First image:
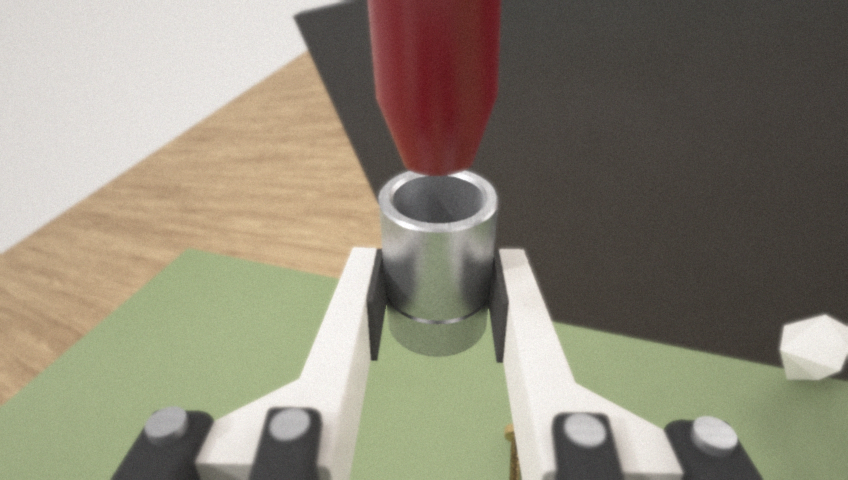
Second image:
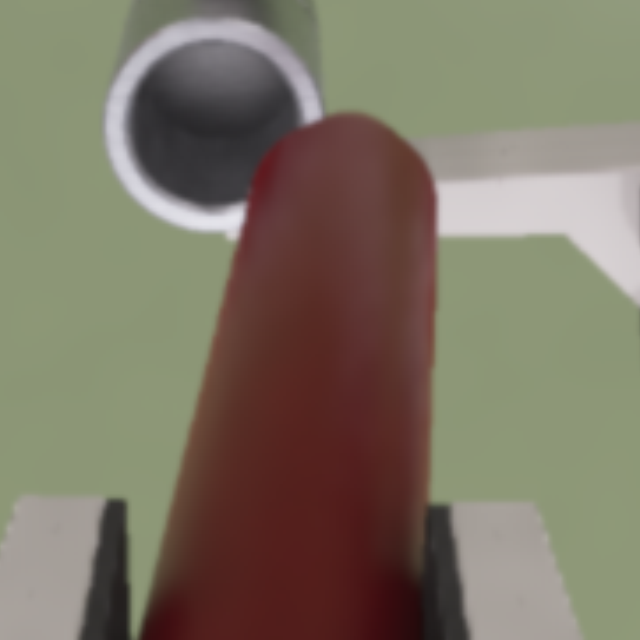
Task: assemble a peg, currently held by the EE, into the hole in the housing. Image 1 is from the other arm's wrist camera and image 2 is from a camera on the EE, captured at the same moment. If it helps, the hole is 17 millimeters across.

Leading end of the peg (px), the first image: (438, 161)
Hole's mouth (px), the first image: (438, 195)
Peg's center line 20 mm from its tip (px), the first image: (434, 15)
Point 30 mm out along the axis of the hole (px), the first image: (439, 24)
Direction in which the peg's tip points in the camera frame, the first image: [0.04, 0.85, 0.53]
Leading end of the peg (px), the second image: (349, 163)
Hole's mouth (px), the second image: (214, 129)
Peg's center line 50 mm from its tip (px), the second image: (309, 450)
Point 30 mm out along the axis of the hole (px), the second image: (203, 248)
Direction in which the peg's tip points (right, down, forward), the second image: [0.12, -0.54, 0.83]
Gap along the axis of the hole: 14.0 mm
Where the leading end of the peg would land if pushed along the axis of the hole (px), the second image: (344, 113)
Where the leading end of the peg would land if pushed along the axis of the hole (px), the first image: (437, 237)
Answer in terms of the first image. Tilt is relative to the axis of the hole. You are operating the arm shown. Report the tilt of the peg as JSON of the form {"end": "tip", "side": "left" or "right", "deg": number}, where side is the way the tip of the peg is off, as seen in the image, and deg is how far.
{"end": "tip", "side": "right", "deg": 2}
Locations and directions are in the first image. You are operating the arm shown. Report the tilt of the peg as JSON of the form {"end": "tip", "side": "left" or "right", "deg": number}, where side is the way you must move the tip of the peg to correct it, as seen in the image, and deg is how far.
{"end": "tip", "side": "left", "deg": 2}
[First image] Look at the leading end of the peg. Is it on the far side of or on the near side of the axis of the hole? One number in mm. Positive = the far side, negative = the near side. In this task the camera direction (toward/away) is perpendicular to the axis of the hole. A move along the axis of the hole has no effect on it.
-13.0
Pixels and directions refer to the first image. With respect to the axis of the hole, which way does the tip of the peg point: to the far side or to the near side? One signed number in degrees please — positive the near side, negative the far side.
5
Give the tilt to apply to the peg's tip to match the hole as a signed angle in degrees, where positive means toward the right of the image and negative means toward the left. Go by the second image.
-5°
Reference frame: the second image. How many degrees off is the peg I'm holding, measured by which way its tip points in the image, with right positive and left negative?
5°
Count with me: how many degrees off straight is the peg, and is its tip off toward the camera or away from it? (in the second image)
2 degrees, toward the camera.
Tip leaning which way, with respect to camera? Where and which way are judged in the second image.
Toward the camera.
